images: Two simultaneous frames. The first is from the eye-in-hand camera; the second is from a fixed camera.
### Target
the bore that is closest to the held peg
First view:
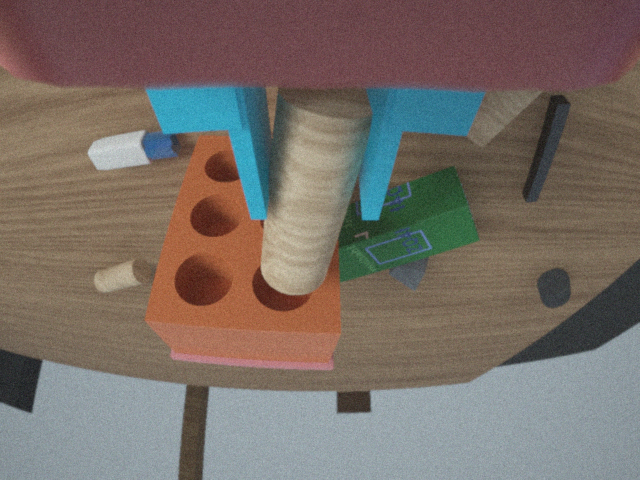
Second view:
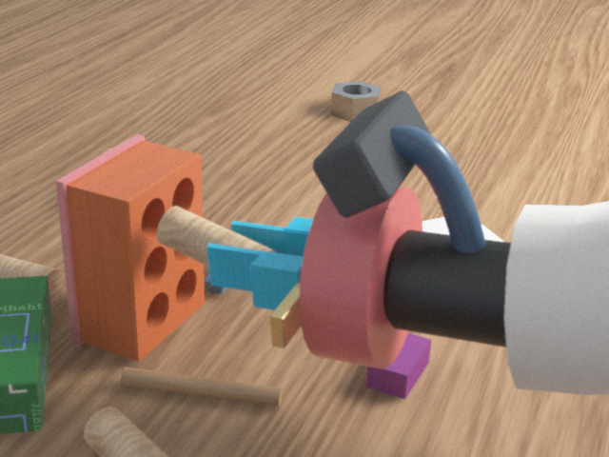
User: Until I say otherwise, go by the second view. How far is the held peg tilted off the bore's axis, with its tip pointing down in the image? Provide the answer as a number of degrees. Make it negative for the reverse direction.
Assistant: -8
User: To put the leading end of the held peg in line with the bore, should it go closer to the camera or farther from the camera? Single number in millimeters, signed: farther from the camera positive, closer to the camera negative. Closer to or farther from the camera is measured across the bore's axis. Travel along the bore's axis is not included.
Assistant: 3.2
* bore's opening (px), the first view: (283, 282)
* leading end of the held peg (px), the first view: (293, 267)
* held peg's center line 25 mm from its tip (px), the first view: (305, 207)
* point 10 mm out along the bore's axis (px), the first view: (283, 267)
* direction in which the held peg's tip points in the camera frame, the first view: [-0.17, 0.65, 0.74]
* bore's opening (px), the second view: (153, 218)
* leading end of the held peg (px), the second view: (169, 225)
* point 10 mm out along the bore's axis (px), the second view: (170, 222)
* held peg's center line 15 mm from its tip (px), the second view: (194, 236)
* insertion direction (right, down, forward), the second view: [-0.90, -0.23, 0.38]
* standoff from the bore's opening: 11.8 mm
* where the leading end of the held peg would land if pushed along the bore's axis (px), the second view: (149, 219)
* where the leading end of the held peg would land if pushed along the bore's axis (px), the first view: (293, 285)
